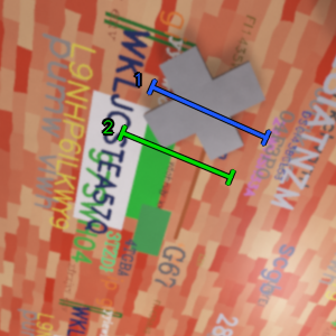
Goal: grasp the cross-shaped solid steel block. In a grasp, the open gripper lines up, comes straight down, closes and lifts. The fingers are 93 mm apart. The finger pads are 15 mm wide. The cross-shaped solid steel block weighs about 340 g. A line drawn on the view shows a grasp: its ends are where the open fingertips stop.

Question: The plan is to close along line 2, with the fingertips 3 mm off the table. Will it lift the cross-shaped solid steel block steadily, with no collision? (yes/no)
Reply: no
